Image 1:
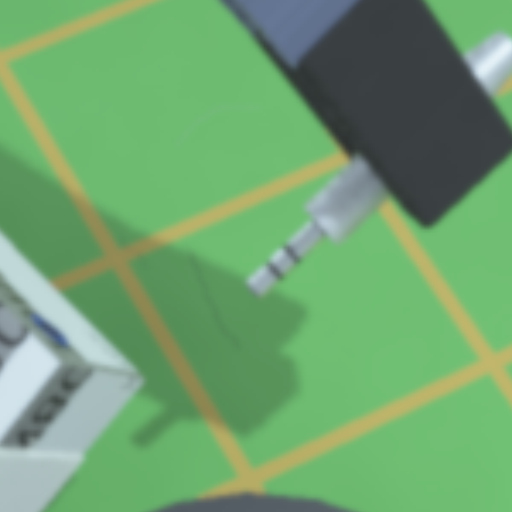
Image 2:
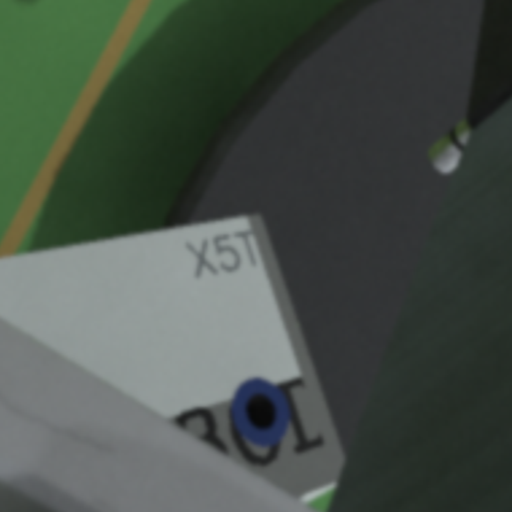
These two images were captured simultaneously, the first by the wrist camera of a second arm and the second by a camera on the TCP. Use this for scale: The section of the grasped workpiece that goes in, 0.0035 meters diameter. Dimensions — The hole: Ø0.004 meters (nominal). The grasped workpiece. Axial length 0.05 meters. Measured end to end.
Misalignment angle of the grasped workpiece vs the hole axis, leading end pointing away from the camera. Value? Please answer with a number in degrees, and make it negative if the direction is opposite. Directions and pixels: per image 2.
-6.2
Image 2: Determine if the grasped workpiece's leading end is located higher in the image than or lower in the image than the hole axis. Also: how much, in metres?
0.0119 m higher
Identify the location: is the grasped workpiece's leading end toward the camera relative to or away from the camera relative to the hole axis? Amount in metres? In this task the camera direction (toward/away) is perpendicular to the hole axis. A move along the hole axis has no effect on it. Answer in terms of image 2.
0.0192 m away
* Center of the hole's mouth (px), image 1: (50, 329)
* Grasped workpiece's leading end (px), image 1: (252, 292)
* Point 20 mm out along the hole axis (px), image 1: (132, 224)
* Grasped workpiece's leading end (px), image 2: (437, 162)
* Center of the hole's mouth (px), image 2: (261, 411)
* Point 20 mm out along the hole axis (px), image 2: (375, 338)
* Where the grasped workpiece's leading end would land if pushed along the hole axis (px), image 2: (315, 248)
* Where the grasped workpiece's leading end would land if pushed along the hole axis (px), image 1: (157, 404)
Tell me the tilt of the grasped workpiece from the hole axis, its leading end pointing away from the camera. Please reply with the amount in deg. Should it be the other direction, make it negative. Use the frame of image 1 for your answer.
-3.6
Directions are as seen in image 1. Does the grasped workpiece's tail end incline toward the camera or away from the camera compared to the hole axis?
Away
